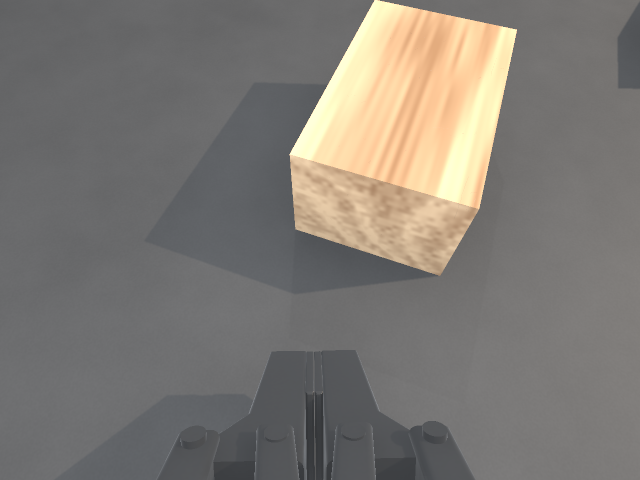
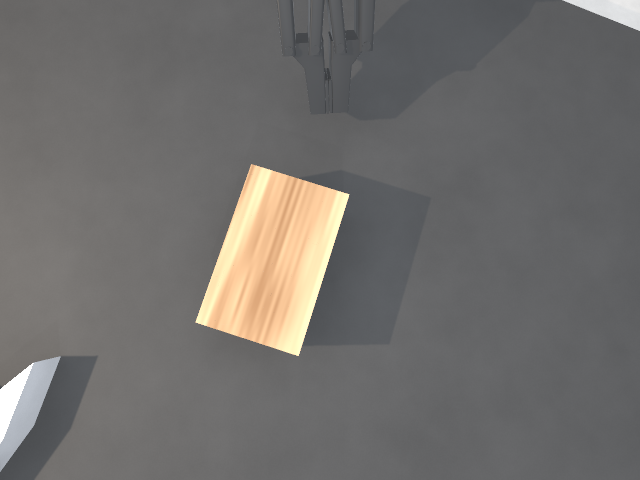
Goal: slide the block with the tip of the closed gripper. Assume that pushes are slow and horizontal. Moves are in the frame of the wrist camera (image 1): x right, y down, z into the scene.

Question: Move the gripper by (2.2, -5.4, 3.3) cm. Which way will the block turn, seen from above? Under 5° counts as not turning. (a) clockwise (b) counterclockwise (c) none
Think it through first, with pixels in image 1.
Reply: The push goes from (314, 389) to (377, 206).
In image 1, it goes mostly up.
The center of mass is at (405, 129). Projected to the push's height, it's at (404, 135).
The push's line passes through the center of mass.
Pushing up, through the center of mass, slides it with almost no turn.
Answer: c
